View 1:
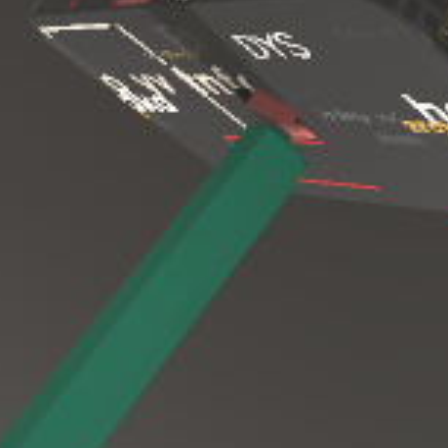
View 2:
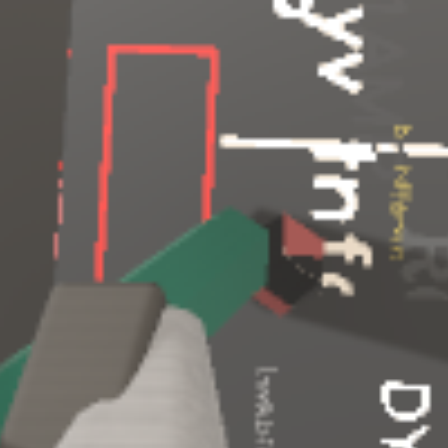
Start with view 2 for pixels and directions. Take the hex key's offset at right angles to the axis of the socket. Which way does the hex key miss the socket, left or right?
left
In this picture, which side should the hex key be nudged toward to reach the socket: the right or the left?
It should be nudged toward the right.
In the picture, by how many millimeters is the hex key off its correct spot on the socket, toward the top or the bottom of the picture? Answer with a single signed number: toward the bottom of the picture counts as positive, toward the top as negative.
-1.1 mm
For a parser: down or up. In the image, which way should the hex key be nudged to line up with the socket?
down
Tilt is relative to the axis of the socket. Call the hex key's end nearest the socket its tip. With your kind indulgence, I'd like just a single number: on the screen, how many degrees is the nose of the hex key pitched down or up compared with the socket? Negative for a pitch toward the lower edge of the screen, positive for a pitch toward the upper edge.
-5°
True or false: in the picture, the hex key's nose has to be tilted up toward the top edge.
True
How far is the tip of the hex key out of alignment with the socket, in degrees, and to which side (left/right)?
8 degrees, left
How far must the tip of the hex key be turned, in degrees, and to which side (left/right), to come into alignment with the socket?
8 degrees, right
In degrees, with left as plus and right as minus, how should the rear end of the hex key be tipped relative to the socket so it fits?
+8°
